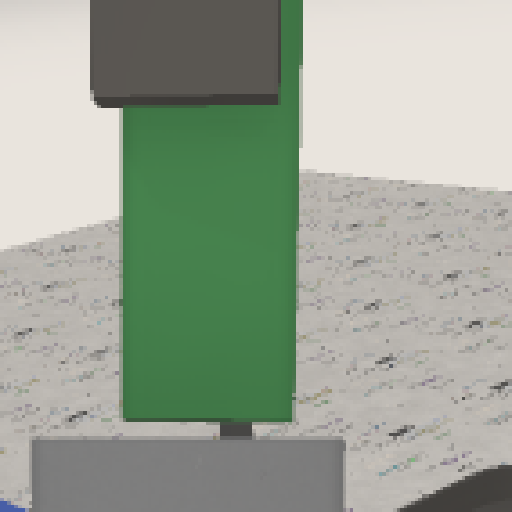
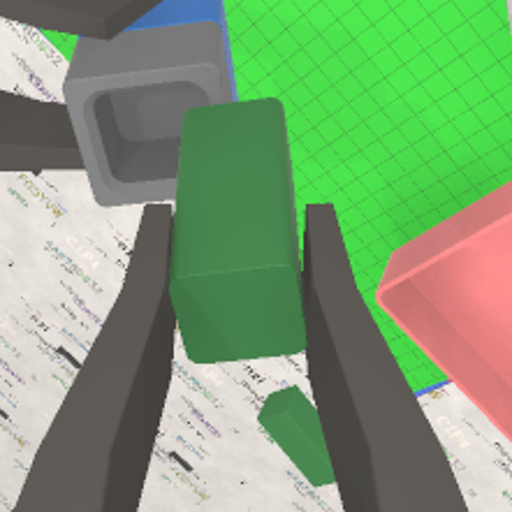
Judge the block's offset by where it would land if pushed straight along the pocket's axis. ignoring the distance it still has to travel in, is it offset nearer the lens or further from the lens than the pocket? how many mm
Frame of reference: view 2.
nearer the lens, 1.9 mm
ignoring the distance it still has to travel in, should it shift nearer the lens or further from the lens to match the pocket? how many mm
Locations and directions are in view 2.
further from the lens, 1.9 mm
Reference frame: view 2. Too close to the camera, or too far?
Too close.
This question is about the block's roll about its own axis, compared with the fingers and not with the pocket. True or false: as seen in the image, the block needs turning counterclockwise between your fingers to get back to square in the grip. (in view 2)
False
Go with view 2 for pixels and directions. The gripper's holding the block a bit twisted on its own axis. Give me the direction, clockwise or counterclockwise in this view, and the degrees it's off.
Counterclockwise, 8.5°
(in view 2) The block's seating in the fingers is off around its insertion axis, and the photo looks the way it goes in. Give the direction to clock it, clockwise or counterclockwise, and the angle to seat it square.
clockwise, 8.5°
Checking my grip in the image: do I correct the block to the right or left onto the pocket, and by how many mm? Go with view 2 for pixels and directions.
Left, 19.4 mm
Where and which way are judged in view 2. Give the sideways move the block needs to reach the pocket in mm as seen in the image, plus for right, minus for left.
-19.4 mm
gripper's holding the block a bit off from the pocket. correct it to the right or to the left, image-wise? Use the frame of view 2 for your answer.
to the left
